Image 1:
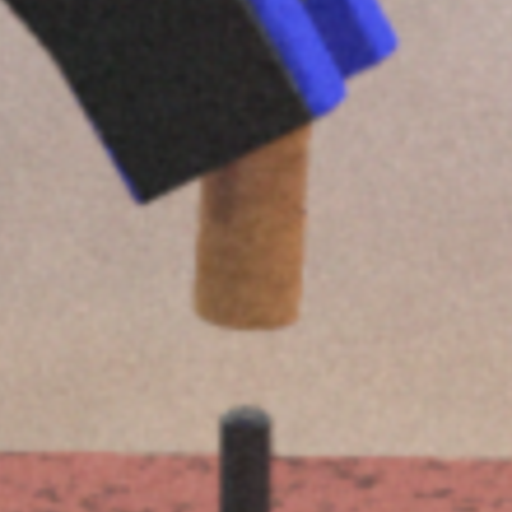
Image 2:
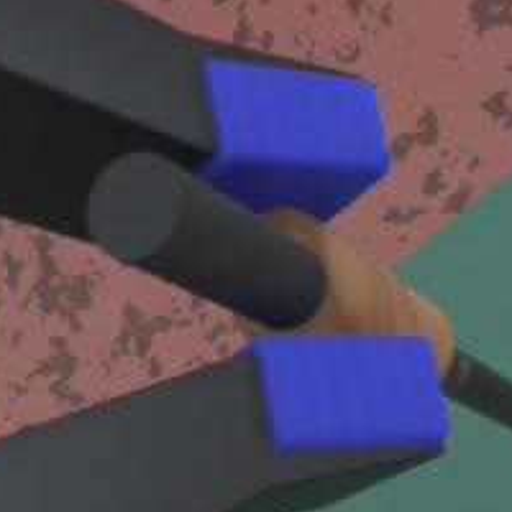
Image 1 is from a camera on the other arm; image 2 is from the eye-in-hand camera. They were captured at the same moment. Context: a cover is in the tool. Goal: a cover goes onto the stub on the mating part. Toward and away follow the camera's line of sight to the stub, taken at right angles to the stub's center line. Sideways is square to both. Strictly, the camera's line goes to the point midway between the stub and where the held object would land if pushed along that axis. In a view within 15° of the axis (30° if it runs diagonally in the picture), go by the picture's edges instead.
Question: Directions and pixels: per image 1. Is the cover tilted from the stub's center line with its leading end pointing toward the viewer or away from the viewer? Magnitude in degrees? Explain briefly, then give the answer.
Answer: Leading end at (246, 313)
10 mm back along its center line: (251, 225)
If it were straight, that would be at (248, 223)
The difference has a component of 1.4 px toward the viewer
At about 2.28 px/mm, that's 1.4 / 2.28 = 0.6 mm
Its rear end leans asin(0.6 / 10) = 3° that way, so its leading end points away from the viewer
Answer: Away, 3°
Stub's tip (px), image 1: (246, 411)
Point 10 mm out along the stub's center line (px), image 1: (248, 323)
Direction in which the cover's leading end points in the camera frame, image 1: [-0.12, 0.93, 0.34]
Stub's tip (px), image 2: (443, 369)
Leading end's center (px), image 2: (403, 349)
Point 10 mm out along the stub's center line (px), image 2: (409, 350)
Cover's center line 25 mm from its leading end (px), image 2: (307, 298)
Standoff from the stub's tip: 11.1 mm
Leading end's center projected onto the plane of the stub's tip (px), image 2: (442, 370)
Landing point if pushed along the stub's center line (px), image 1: (244, 411)
